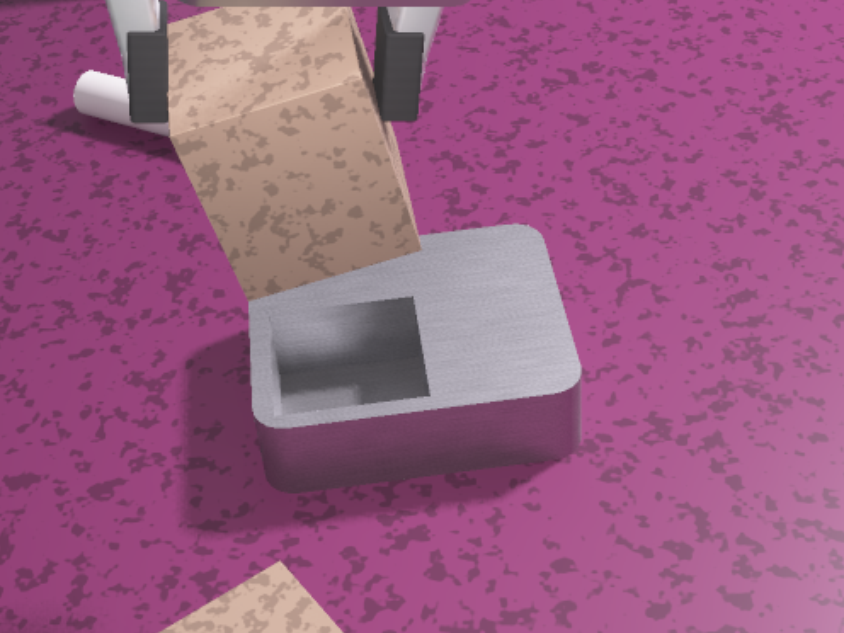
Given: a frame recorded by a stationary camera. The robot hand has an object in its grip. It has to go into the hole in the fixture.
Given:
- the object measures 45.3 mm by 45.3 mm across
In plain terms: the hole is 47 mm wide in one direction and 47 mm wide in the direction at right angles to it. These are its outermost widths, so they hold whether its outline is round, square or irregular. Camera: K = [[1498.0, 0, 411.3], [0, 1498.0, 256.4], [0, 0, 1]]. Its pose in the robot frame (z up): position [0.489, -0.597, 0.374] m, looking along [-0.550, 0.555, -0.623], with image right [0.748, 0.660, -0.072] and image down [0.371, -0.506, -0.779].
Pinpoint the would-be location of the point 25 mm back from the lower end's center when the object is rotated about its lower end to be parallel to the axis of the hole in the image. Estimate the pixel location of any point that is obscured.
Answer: (314,138)
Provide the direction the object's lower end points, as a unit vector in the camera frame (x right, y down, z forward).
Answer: [0.25, 0.69, 0.68]
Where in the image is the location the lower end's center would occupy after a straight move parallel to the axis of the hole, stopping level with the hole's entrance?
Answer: (354,431)
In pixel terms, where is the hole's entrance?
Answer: (346,353)
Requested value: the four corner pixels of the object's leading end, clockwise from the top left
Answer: (237,187), (396,140), (422,251), (248,302)
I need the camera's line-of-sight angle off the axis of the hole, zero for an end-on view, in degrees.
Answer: 48.1
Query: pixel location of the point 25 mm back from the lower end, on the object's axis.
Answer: (296,146)
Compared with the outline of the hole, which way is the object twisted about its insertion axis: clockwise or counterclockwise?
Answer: It's twisted counterclockwise.
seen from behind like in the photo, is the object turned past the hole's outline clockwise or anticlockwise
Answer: anticlockwise
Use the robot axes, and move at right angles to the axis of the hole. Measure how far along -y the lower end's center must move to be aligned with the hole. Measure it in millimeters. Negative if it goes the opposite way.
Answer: -23.2
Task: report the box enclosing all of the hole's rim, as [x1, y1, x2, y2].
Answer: [268, 296, 430, 416]
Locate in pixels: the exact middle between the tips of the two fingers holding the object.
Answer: (273,104)
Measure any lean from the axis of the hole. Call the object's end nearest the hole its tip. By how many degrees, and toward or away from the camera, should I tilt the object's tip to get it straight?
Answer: 4.4 degrees, toward the camera.
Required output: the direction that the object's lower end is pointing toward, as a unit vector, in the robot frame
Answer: [0.07, 0.19, -0.98]
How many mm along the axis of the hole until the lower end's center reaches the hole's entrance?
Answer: 78.7 mm
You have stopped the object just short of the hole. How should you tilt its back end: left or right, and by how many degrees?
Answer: Right, 10.9°
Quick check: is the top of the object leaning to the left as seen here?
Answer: Yes.
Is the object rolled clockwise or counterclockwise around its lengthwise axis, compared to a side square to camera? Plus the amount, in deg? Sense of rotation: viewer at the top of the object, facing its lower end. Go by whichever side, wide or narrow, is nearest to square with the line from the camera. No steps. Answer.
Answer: 8.3° clockwise
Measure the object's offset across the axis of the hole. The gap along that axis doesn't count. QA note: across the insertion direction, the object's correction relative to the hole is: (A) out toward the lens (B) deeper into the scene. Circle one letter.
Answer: B
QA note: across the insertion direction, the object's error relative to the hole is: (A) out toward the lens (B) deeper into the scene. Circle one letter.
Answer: A
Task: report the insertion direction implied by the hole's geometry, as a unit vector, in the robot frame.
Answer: [0.00, 0.00, -1.00]
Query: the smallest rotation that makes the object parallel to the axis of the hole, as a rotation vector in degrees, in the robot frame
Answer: [-11, 4, 0]
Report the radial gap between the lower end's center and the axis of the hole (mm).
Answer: 34.2
